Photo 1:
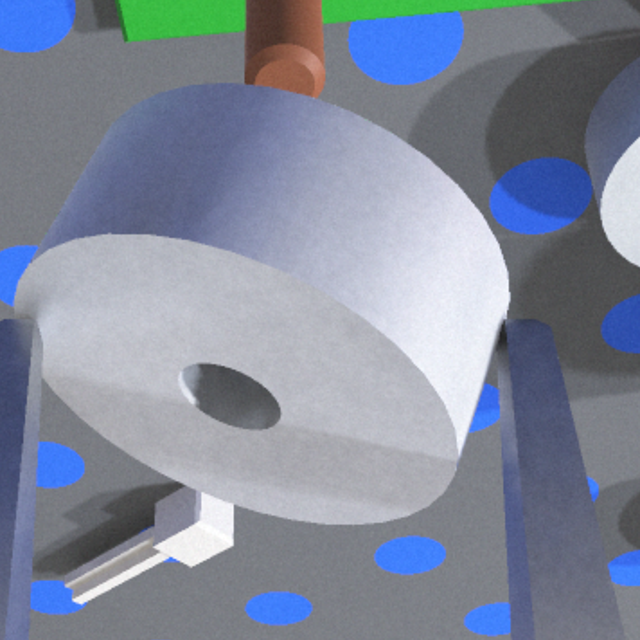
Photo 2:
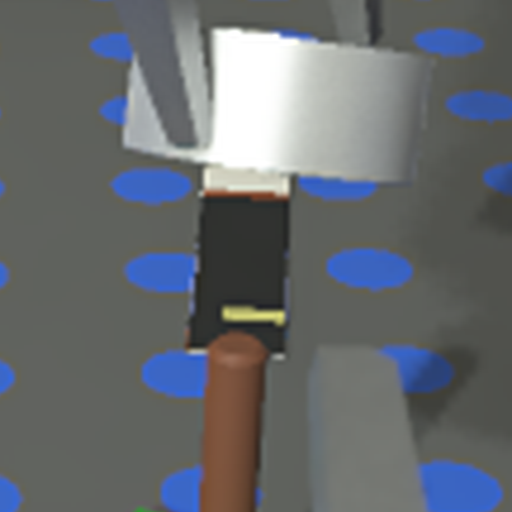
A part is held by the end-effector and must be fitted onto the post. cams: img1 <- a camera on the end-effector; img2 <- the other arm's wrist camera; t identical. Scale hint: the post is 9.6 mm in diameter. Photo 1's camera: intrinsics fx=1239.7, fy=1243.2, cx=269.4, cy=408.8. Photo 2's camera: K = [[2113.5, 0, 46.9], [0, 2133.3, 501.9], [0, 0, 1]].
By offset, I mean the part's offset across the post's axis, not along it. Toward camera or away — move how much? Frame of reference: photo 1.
3.7 mm away from the camera.
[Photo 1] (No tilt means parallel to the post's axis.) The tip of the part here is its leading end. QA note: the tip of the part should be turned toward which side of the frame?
Left
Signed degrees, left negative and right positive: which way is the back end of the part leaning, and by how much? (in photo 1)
-20.6°
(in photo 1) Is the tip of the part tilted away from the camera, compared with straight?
No
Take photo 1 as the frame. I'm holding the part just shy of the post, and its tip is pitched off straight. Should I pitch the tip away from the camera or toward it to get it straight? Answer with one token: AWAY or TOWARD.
AWAY
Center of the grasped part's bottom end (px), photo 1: [294, 252]
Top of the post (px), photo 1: [284, 85]
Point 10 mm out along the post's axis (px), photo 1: [285, 140]
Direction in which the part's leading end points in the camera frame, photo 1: [0.35, -0.80, 0.49]
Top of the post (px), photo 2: [237, 344]
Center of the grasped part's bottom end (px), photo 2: [267, 163]
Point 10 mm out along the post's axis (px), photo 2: [240, 286]
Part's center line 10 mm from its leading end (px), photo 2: [277, 94]
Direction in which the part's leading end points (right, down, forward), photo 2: [-0.12, 0.97, 0.22]
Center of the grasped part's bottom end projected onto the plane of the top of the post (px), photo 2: [255, 352]
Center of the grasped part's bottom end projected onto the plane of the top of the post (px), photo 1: [290, 58]
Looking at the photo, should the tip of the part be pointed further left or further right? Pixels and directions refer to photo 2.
It should be pointed further right.
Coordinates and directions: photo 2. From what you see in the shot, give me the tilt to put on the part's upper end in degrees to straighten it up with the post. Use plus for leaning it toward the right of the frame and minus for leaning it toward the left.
-4.5°
